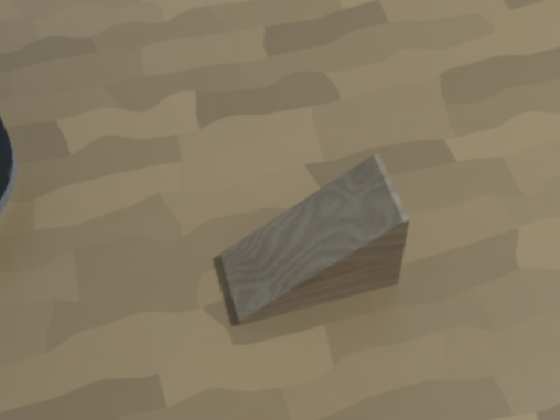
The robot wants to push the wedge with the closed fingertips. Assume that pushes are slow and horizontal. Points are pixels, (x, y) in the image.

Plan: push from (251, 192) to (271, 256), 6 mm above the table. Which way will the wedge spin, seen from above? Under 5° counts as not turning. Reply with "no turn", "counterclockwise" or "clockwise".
counterclockwise
